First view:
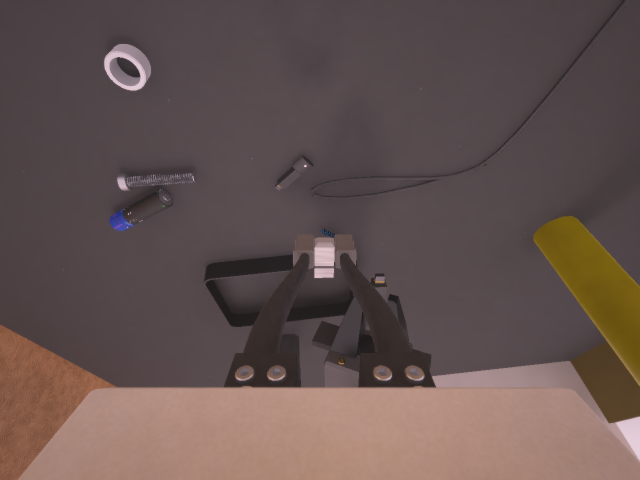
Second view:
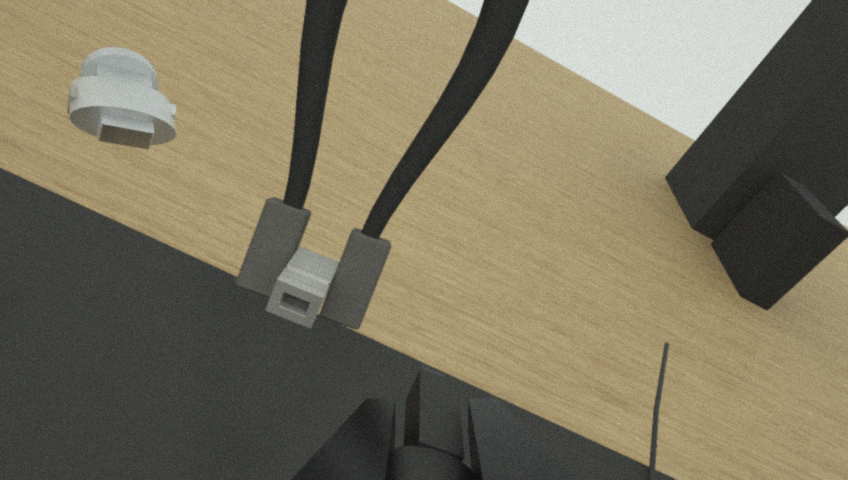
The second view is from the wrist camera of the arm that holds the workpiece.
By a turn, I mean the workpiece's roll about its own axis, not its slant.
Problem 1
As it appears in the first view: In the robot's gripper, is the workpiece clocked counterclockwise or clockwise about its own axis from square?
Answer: counterclockwise
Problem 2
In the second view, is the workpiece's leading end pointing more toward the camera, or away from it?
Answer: away
